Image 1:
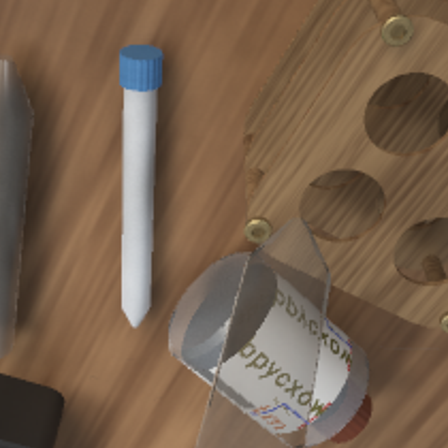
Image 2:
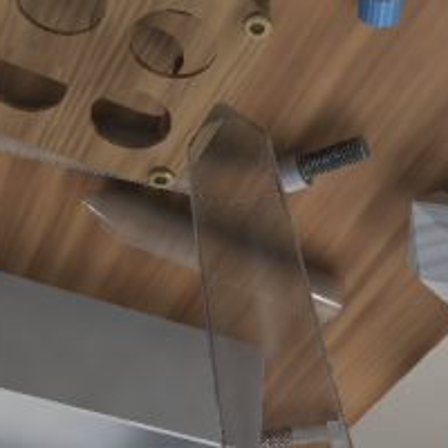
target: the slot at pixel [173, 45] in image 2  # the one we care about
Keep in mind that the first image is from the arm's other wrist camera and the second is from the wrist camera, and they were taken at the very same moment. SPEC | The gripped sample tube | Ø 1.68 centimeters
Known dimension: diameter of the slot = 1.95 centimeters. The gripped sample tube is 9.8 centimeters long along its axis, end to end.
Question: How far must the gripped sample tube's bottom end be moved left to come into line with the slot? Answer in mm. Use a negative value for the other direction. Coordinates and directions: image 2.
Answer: 12.2
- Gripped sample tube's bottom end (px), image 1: (297, 225)
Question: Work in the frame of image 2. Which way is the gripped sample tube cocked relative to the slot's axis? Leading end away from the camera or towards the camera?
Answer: Away
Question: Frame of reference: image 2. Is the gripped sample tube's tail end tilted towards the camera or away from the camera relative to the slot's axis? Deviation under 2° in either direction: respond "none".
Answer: Towards
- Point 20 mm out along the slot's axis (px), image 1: (354, 257)
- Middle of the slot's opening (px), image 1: (342, 206)
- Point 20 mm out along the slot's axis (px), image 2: (160, 106)
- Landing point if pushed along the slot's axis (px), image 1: (292, 187)
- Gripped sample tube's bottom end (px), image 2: (220, 110)
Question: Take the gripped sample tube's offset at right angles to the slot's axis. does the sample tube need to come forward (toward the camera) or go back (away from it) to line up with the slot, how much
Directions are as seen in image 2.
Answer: forward, 2.5 mm
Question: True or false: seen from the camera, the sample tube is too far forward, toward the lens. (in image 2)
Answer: False
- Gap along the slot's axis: 15.6 mm
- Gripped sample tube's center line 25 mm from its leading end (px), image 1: (279, 312)
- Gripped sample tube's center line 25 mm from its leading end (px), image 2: (235, 186)
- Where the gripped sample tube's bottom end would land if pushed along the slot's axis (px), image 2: (226, 62)
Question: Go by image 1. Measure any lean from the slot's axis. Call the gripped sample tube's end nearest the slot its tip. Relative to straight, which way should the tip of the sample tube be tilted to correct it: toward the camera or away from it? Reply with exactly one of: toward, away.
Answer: away
